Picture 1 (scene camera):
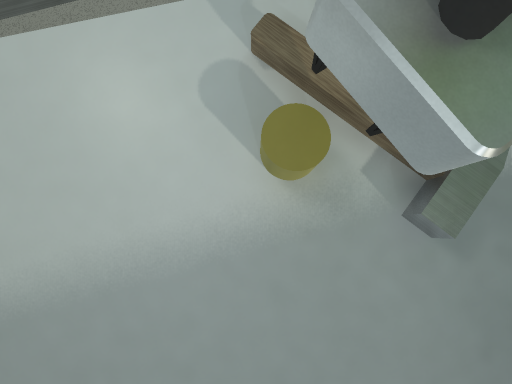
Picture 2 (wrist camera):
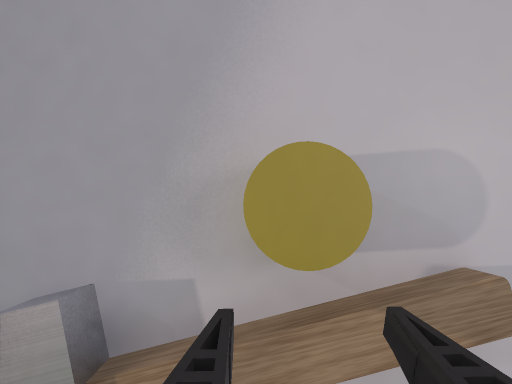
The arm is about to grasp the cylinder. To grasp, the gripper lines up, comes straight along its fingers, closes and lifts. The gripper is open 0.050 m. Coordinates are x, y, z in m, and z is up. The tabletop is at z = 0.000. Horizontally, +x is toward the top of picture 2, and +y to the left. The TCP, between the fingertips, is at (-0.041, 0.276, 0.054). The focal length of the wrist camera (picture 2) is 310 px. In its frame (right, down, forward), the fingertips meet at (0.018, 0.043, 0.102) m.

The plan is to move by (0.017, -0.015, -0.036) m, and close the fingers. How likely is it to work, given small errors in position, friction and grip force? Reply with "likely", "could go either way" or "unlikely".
unlikely

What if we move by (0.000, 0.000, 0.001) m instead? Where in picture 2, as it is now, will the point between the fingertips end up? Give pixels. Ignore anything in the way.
(310, 323)
